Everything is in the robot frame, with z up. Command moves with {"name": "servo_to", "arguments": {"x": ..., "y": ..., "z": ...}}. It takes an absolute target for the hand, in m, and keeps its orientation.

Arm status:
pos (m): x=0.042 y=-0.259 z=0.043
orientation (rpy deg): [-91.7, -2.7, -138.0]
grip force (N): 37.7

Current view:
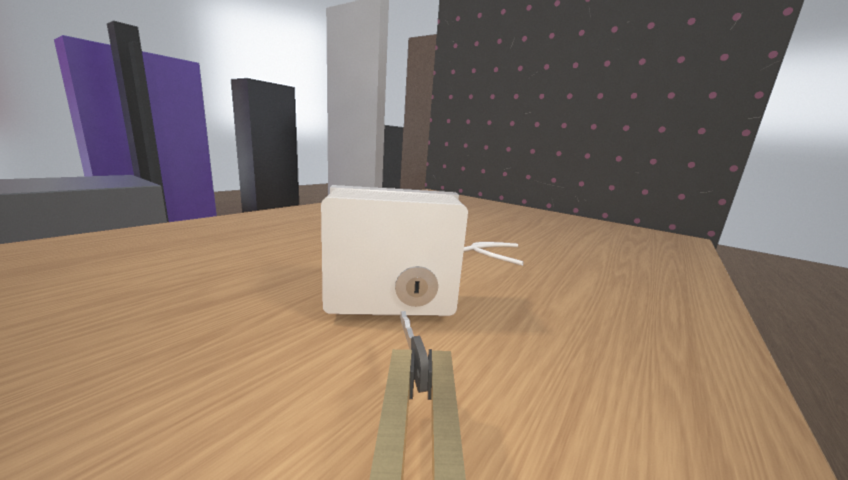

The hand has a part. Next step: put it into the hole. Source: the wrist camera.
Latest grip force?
37.7 N
